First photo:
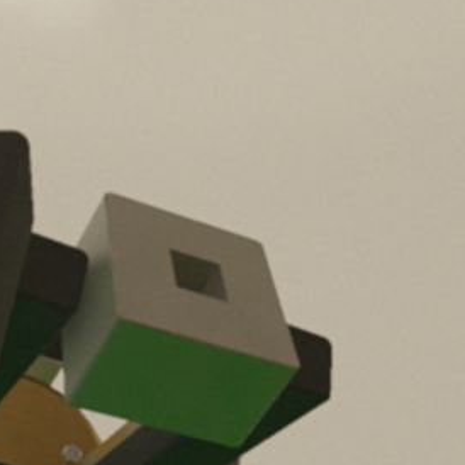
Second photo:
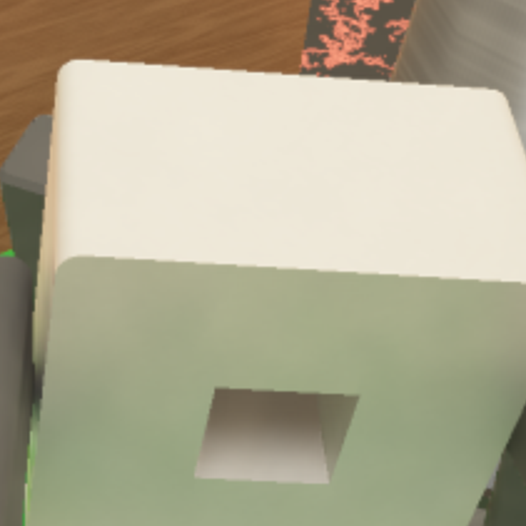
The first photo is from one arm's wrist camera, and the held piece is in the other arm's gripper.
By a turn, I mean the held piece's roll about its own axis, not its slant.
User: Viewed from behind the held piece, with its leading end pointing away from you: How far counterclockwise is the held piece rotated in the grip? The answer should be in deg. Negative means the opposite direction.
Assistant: -6
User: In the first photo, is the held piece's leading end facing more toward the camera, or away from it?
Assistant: Toward
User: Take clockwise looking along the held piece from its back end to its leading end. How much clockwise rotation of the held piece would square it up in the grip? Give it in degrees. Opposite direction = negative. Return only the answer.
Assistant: -6
